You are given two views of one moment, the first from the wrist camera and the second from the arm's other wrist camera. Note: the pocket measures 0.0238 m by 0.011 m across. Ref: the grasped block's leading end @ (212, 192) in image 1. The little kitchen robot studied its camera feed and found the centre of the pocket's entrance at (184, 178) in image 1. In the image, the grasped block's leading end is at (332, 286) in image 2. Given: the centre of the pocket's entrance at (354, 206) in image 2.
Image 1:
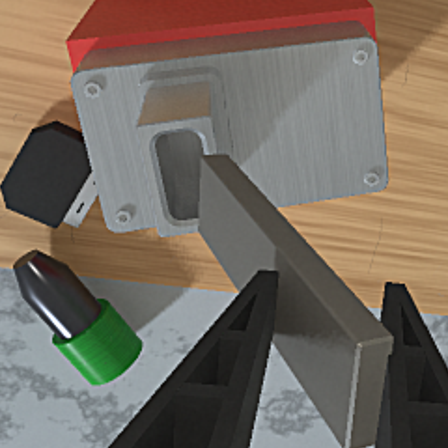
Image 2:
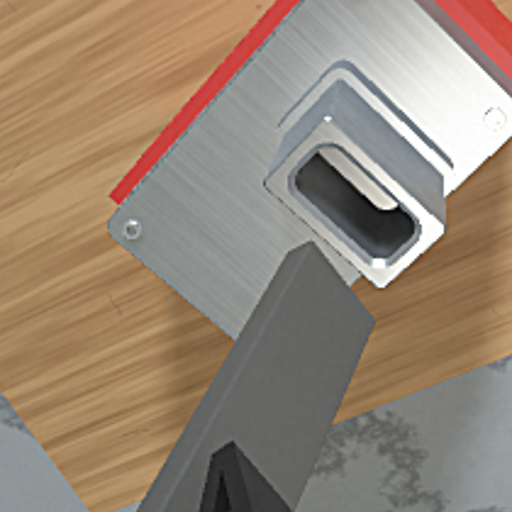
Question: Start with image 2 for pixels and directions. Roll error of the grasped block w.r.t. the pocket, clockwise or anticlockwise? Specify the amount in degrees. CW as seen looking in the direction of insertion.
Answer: Clockwise, 12°

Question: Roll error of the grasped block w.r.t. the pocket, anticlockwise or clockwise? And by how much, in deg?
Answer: Clockwise, 12°

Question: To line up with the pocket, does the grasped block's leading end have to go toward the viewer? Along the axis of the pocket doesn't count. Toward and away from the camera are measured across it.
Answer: Yes

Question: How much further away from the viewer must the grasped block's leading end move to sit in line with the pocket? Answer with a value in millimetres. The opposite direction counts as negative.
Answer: -8

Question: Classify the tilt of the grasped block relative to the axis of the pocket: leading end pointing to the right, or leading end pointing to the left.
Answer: Right

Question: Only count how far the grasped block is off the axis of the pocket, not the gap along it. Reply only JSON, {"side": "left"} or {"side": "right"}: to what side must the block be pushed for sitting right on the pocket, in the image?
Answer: {"side": "right"}

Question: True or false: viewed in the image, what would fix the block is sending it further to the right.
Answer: True

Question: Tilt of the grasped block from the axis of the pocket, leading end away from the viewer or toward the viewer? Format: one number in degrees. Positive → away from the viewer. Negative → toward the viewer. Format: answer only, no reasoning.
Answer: -14

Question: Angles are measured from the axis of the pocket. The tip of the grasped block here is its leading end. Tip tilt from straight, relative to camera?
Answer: 14° toward the camera.
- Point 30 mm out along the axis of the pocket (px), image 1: (179, 236)
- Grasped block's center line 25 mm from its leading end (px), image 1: (248, 239)
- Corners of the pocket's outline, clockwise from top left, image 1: (152, 137), (199, 130), (215, 217), (170, 224)
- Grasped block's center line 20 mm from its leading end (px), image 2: (295, 360)
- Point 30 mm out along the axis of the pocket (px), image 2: (341, 273)
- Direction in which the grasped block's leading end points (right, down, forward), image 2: [0.30, -0.60, 0.74]
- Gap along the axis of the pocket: 18 mm
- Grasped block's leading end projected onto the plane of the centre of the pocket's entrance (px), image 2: (341, 245)
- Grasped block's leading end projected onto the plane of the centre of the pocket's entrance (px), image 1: (213, 161)

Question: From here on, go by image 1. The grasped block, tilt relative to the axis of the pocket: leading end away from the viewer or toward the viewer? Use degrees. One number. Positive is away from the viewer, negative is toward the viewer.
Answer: 3

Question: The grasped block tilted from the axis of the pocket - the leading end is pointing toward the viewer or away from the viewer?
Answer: Away

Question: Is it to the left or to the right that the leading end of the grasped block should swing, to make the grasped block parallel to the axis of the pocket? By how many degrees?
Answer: Right, 17°
